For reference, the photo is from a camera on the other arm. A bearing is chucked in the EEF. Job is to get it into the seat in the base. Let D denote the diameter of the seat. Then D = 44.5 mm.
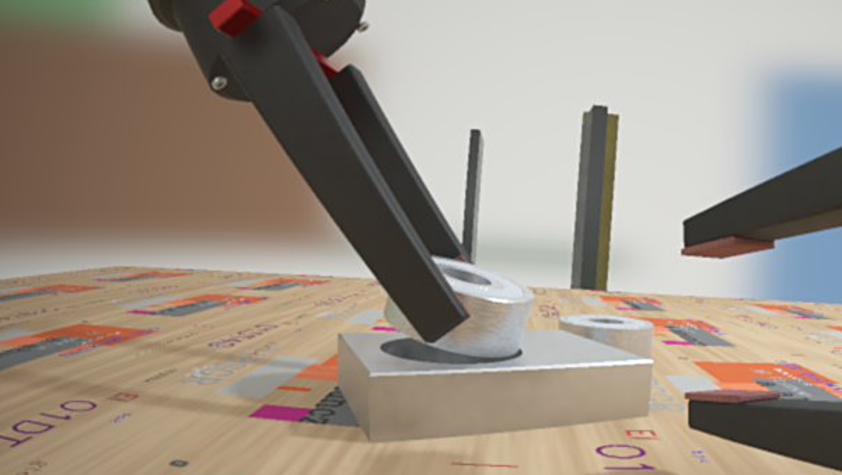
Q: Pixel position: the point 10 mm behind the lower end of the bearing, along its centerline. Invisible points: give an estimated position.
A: (459,298)
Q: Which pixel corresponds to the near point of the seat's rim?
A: (451,363)
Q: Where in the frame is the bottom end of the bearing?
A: (451,328)
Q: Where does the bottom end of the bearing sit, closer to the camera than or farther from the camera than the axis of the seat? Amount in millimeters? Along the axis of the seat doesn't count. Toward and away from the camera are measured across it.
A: Can't tell exactly from this view: somewhere between 0.0 mm and 10.0 mm farther. A closer look or another angle would help.
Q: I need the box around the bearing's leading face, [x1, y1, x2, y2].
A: [383, 303, 519, 357]
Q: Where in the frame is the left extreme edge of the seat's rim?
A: (380,345)
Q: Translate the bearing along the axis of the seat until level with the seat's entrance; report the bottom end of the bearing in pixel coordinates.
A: (451,346)
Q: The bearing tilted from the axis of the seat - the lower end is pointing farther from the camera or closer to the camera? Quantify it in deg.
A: 8 degrees farther
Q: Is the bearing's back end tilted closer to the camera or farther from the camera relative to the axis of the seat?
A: closer
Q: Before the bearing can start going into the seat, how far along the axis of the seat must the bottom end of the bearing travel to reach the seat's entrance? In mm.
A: 5.8 mm
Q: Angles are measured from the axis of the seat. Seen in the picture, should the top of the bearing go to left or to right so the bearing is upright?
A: left
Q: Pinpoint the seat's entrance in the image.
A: (451,348)
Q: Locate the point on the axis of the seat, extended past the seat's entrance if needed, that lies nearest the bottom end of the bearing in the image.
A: (452,330)
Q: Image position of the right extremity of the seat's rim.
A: (522,351)
